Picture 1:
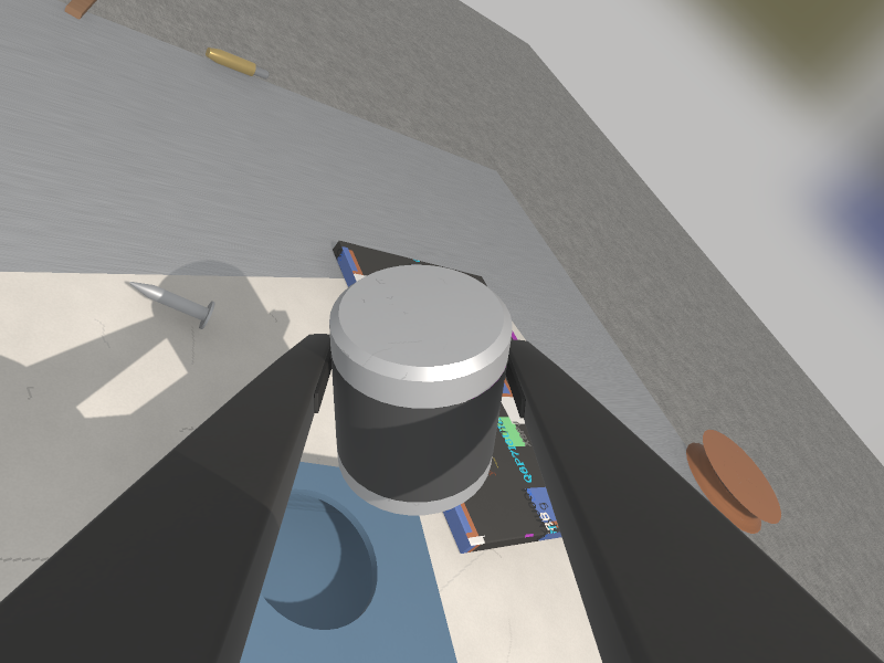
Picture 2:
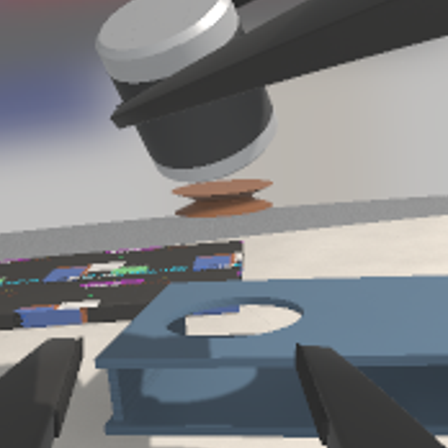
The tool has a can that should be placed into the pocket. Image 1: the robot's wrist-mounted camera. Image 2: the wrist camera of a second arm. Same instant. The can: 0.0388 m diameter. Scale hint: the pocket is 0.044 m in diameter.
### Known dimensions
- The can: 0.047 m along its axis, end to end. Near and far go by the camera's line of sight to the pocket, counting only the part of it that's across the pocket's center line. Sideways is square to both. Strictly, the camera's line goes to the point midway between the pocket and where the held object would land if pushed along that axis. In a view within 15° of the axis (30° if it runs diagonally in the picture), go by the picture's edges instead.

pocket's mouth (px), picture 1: (314, 554)
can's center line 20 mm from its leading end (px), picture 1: (417, 400)
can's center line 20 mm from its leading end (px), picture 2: (193, 90)
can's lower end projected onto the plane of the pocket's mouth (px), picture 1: (310, 555)
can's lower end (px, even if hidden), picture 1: (414, 455)
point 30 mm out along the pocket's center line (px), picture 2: (225, 222)
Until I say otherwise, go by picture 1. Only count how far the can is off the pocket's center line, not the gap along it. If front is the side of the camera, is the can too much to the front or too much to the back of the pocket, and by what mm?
Too much to the front, 1.3 mm.
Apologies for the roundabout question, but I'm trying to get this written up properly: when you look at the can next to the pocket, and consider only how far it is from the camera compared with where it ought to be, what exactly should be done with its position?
Move it farther from the camera
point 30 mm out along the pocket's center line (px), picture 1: (368, 503)
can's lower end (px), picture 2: (217, 144)
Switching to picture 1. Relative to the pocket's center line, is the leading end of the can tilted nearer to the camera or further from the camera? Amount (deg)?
19.9° further
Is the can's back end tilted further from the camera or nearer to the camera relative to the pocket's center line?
nearer
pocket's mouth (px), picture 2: (233, 315)
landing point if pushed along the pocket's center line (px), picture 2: (232, 317)
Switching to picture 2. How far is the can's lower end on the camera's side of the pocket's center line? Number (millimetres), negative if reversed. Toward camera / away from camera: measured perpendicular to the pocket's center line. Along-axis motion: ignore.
1.5
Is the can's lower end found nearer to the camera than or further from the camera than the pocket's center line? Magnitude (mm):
1.5 mm nearer
